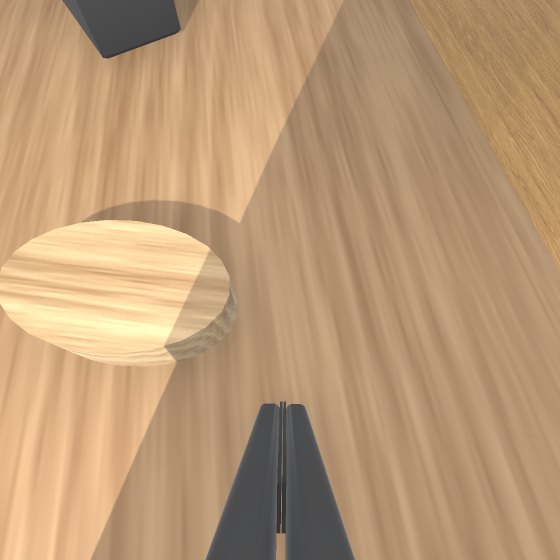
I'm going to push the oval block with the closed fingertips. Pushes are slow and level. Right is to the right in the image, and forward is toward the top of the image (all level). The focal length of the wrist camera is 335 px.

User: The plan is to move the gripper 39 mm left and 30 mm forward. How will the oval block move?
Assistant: It slides along with almost no turn.

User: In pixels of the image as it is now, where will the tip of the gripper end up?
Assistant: (178, 334)

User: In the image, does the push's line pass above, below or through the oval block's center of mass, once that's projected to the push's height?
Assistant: Through it

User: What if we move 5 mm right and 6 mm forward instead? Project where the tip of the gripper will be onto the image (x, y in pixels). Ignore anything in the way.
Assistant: (298, 402)

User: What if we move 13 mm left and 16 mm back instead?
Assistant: (241, 477)

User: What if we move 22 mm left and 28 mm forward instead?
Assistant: (223, 340)
